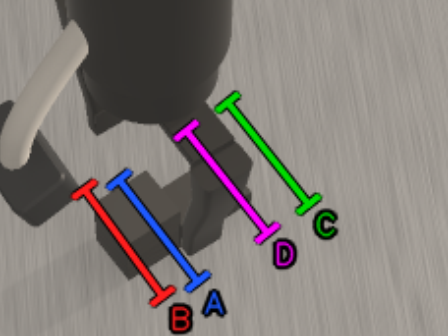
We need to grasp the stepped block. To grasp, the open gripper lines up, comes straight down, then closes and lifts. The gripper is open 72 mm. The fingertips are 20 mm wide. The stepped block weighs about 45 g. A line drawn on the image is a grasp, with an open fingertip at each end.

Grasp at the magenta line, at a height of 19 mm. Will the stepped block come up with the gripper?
No
